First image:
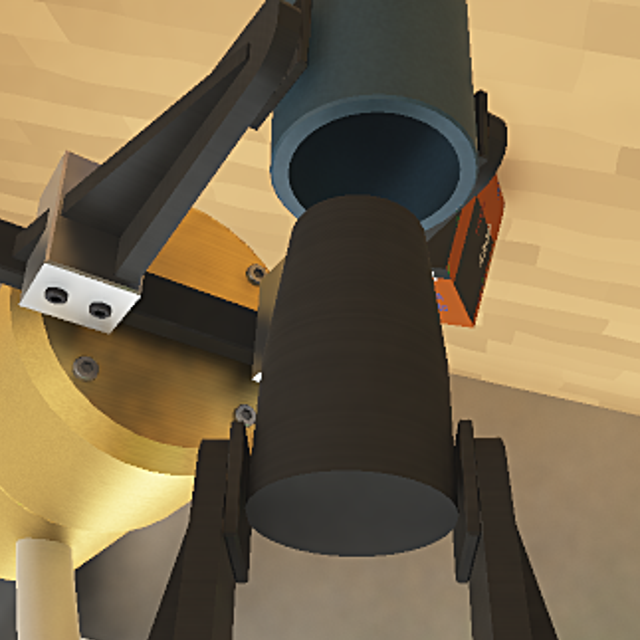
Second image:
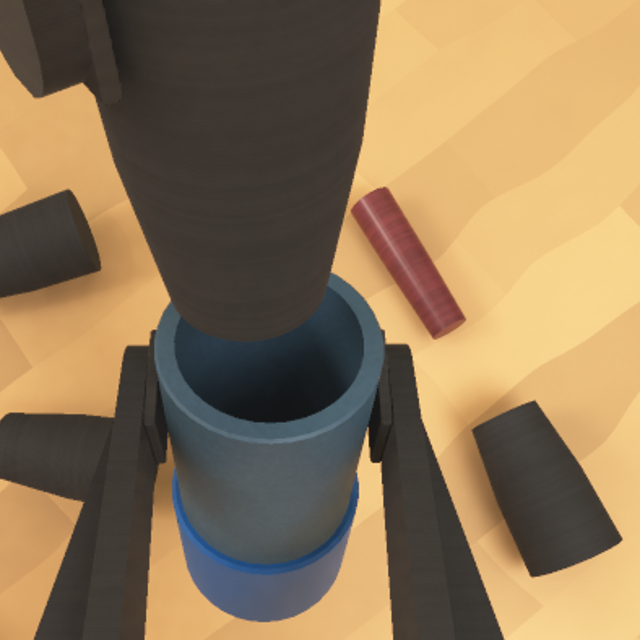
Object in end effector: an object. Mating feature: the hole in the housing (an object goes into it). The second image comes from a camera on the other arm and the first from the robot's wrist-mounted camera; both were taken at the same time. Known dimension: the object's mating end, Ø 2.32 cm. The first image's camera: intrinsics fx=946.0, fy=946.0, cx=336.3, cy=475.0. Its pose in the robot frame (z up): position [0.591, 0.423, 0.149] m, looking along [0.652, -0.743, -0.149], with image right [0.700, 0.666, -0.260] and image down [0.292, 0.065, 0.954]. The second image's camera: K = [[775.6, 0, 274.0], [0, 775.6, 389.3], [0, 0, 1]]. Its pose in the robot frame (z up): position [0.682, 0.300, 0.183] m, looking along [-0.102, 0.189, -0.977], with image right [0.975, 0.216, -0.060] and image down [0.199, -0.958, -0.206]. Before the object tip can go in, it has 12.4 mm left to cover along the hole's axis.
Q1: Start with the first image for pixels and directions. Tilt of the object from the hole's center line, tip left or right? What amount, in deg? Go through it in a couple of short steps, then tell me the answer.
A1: Tip at [358, 242]
30 mm back along its center line: [353, 439]
If it were straight, that would be at [359, 443]
The difference has a component of 6.3 px left
At about 8.27 px/mm, that's 6.3 / 8.27 = 0.8 mm
Its back end leans asin(0.8 / 30) = 2° that way, so its tip points right
Answer: Right, 2°
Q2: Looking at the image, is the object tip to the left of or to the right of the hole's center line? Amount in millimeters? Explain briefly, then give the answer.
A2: Tip at [358, 242], hole at [373, 177]
Gap along the axis ≈ 12.4 mm
Pushed straight in, it lands at [357, 170]
Its miss has a component of 16.3 px left
Scale that way ≈ 7.13 px/mm
Offset = 16.3 / 7.13 = 2.3 mm
Answer: Left, 2.3 mm
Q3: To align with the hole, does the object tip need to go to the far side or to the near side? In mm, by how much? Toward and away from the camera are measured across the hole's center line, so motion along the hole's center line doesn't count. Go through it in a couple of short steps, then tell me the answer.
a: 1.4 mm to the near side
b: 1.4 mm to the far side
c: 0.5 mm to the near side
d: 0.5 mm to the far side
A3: The first image: tip at [358, 242], hole at [373, 177]
The second image: tip at [247, 277], hole at [269, 340]
Let g be the gap along the axis, d the offset away from the first image's camera, and s the offset to the right in the first image
s ≈ -2.3 mm
In the first image it looks 8.3 mm out along the axis: 0.75 g + 0.66 d + 0.01 s = 8.3
In the second image it looks 7.1 mm out along the axis: 0.59 g - 0.66 d + 0.47 s = 7.1
Solving: g = 12.3 mm, d = -1.4 mm
Answer: b
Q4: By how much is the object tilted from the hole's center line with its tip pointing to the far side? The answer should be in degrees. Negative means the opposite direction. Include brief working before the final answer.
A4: Tip at [358, 242]
30 mm back along its center line: [353, 439]
If it were straight, that would be at [359, 443]
The difference has a component of 4.3 px to the near side
At about 3.63 px/mm, that's 4.3 / 3.63 = 1.2 mm
Its back end leans asin(1.2 / 30) = 2° that way, so its tip points to the far side
Answer: 2
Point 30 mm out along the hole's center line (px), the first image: [376, 361]
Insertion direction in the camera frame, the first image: [0.00, -0.91, 0.41]
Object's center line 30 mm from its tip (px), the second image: [228, 30]
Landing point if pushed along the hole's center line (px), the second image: [248, 341]
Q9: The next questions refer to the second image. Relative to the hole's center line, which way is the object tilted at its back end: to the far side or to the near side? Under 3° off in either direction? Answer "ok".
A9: ok
